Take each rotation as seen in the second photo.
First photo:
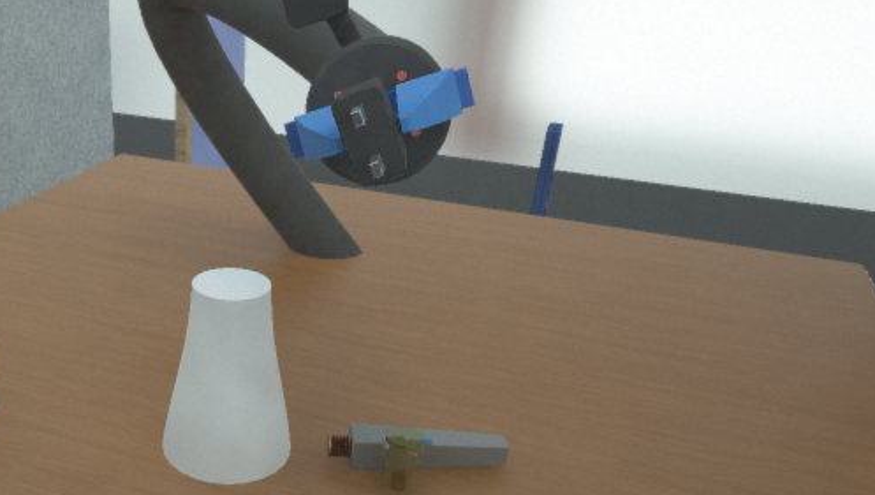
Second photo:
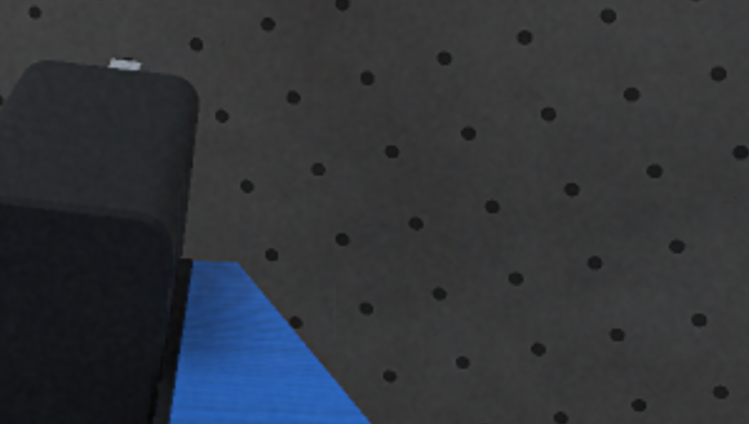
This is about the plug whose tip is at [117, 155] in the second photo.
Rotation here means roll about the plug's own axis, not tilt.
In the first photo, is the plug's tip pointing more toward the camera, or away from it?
Toward
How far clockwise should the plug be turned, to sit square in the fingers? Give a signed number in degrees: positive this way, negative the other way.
-5
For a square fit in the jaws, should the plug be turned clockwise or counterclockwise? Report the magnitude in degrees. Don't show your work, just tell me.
5° counterclockwise
